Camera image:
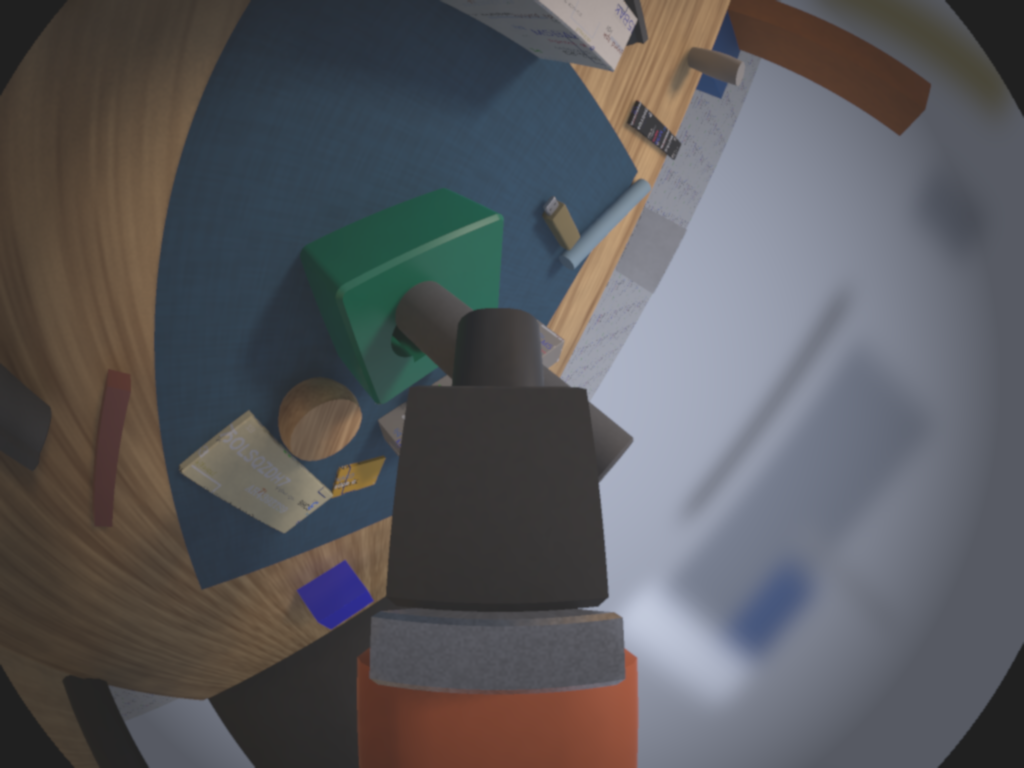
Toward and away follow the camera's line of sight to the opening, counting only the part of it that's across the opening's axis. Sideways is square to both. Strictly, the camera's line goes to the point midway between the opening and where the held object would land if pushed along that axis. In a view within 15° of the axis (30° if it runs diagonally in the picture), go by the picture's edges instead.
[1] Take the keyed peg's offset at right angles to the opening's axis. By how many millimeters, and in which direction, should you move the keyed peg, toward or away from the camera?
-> 7 mm away from the camera

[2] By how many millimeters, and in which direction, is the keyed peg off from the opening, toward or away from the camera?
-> 7 mm toward the camera

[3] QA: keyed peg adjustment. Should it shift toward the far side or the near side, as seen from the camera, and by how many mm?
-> Far side, 7 mm

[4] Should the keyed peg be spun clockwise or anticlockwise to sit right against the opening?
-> clockwise

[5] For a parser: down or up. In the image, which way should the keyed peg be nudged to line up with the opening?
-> down

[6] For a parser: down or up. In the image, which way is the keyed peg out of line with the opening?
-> up

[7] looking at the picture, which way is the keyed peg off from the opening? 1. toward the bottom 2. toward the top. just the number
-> 2
